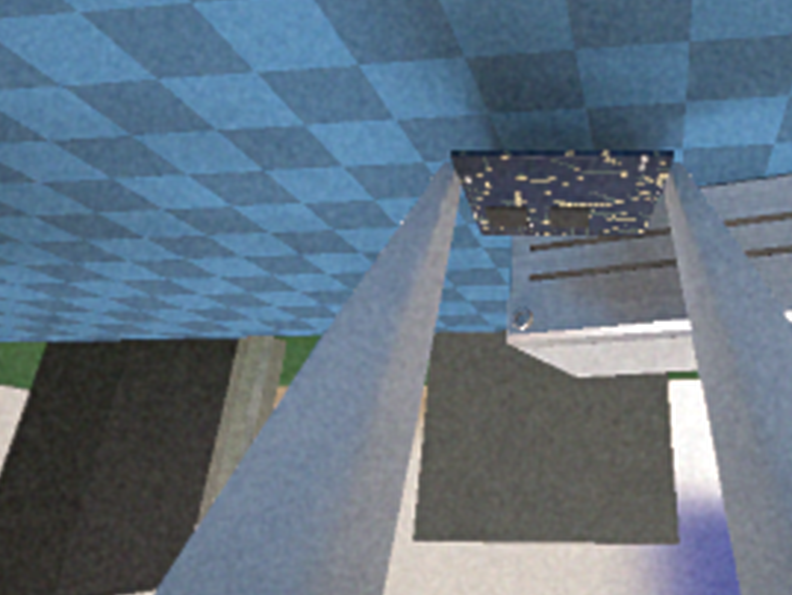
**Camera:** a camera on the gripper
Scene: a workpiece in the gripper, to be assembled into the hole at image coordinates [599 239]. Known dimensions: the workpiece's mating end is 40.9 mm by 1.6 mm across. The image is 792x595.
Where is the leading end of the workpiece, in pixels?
(562, 232)
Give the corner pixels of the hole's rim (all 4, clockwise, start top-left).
(530, 245), (674, 226), (674, 233), (529, 251)
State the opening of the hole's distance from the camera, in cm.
18.7 cm
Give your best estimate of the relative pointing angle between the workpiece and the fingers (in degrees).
53 deg
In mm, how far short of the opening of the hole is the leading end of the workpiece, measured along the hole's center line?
16 mm
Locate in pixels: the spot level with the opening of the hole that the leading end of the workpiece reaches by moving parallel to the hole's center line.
(583, 251)
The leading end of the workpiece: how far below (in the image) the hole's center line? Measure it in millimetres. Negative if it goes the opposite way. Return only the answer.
3
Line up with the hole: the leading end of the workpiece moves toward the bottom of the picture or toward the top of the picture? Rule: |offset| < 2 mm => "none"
up
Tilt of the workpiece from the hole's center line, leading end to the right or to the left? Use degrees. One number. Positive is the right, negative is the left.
-21
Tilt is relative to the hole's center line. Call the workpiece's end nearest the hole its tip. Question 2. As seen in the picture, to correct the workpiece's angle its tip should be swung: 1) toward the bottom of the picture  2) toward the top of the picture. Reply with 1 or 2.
1
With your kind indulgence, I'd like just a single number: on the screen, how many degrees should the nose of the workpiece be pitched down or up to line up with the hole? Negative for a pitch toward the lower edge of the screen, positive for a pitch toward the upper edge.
-5°
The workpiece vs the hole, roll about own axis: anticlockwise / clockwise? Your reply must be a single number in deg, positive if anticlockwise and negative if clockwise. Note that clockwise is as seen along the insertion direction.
-1
